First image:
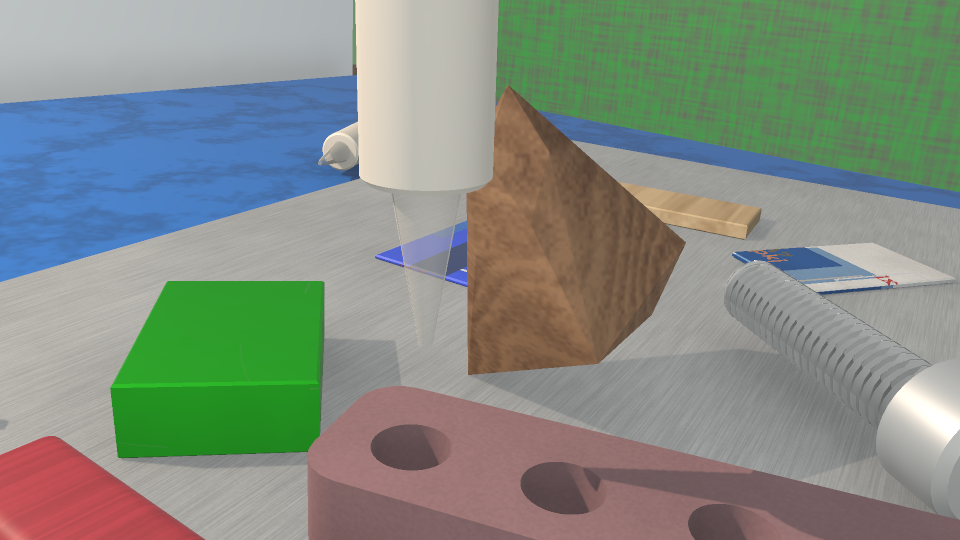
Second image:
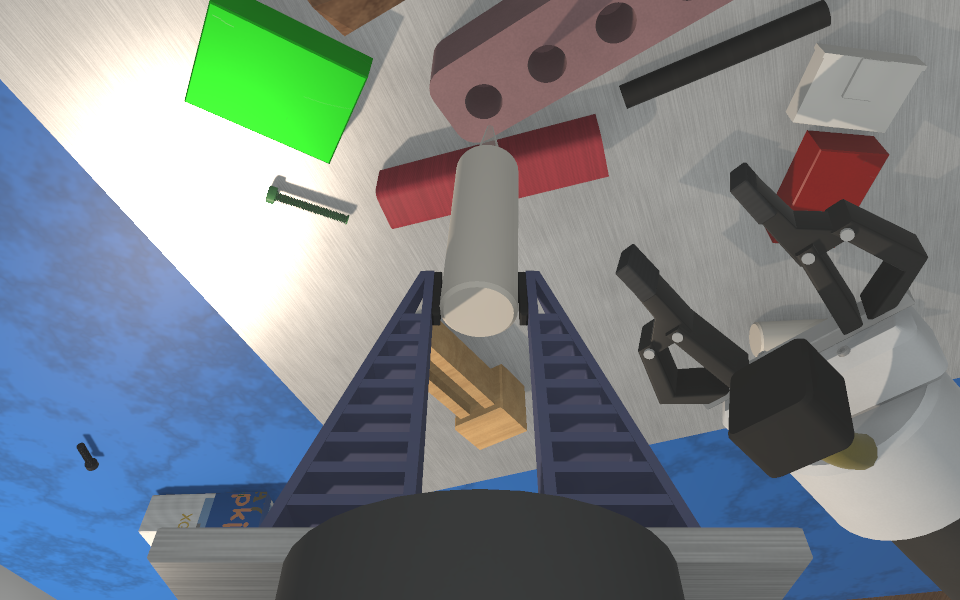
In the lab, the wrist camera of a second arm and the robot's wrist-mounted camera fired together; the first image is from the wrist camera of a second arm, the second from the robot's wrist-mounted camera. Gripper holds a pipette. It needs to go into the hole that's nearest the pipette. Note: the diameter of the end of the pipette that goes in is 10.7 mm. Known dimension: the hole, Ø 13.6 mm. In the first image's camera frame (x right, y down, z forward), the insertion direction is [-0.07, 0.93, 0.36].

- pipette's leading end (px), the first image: (425, 344)

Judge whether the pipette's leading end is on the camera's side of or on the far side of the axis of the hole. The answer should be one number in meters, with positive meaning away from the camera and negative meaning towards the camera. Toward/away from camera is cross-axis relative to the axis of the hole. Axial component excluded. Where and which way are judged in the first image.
-0.0015

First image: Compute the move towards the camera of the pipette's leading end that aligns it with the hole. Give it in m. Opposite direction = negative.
-0.0015
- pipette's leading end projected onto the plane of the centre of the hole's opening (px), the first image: (420, 451)
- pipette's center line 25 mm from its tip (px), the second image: (487, 168)
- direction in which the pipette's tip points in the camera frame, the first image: [-0.03, 0.94, 0.33]
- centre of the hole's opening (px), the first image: (411, 446)

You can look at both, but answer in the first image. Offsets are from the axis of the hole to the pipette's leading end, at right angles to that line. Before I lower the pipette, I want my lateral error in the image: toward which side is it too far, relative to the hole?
The right.
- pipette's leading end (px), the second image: (490, 127)
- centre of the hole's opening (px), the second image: (483, 101)
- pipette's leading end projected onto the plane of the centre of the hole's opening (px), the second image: (489, 100)
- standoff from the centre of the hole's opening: 0.0196 m
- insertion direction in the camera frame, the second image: [0.00, -0.69, 0.73]
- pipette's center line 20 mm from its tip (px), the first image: (426, 220)
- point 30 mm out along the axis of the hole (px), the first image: (418, 278)

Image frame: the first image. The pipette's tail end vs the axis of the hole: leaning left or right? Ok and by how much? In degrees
2 degrees left

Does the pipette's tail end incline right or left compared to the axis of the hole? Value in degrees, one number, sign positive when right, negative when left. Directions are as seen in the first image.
-2
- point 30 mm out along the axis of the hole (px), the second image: (484, 144)

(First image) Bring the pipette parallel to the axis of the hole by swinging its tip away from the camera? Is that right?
yes

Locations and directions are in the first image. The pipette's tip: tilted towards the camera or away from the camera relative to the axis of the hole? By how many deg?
2 degrees towards
